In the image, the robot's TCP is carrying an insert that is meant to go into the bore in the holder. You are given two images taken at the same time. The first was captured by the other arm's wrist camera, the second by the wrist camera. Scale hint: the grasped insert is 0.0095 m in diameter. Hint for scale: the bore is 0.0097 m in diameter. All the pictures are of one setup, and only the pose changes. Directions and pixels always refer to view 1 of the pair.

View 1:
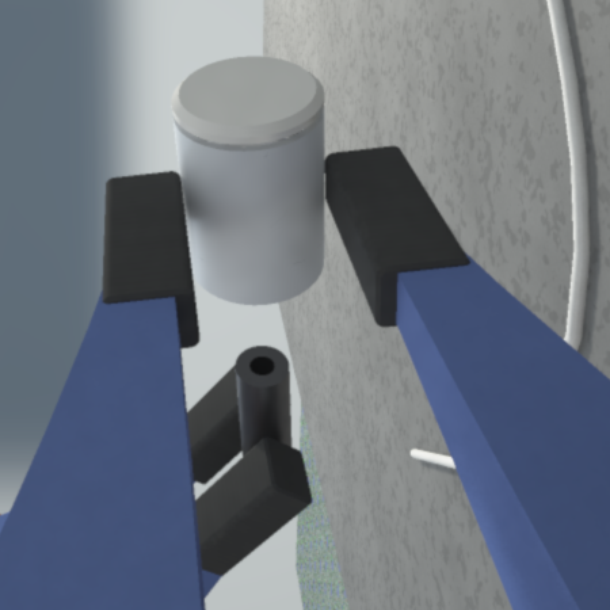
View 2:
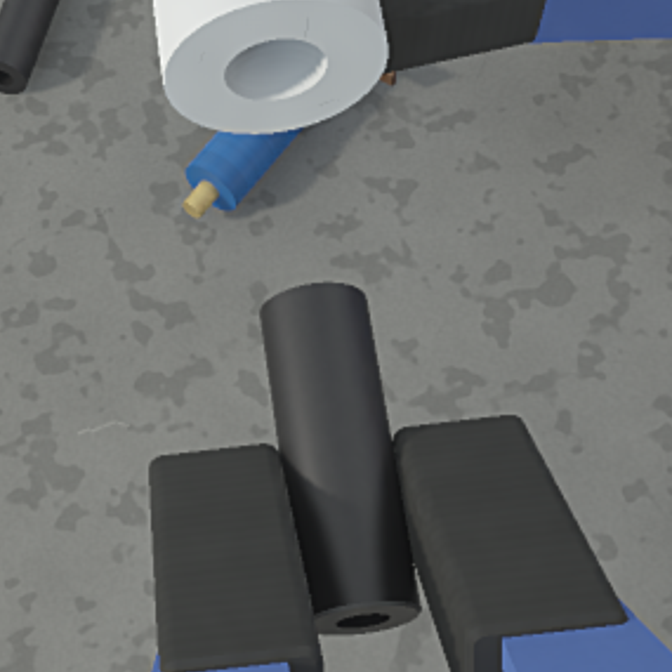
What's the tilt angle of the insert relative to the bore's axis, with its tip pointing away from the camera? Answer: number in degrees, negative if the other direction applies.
0

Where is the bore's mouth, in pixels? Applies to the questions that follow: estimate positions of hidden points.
[256, 257]

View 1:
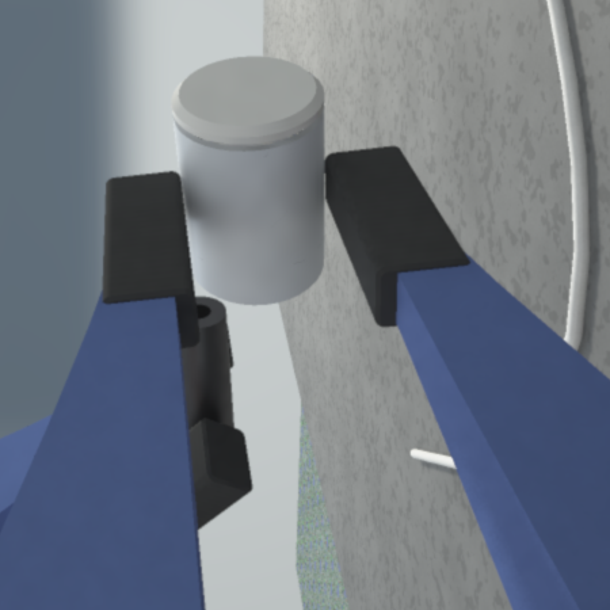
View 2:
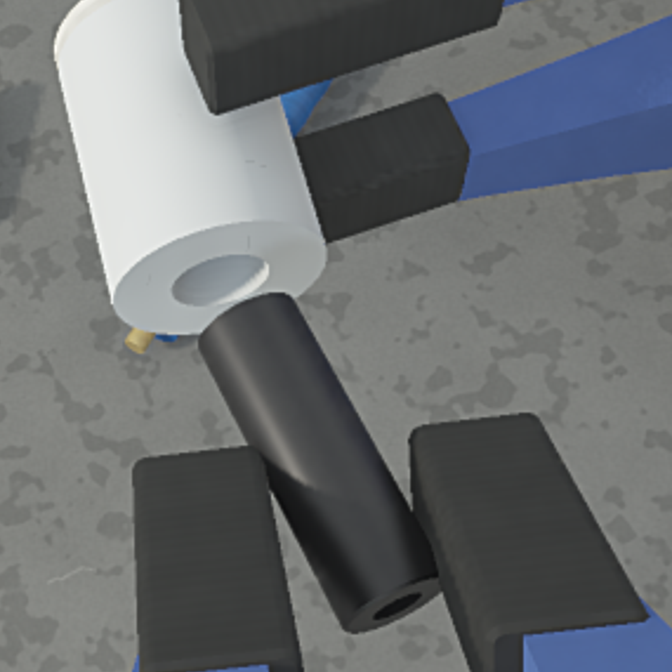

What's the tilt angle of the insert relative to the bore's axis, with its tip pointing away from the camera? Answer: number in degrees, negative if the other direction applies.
12

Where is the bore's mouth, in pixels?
[256, 257]
